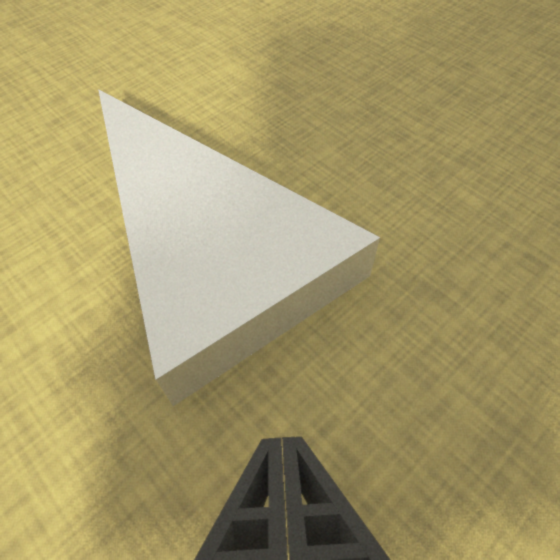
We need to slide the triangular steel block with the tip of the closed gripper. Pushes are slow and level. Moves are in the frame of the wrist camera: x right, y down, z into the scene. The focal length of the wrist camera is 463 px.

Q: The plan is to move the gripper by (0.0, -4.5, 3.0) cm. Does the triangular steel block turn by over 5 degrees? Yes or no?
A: Yes

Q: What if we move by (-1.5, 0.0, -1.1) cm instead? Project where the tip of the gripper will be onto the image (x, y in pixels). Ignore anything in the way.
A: (211, 478)
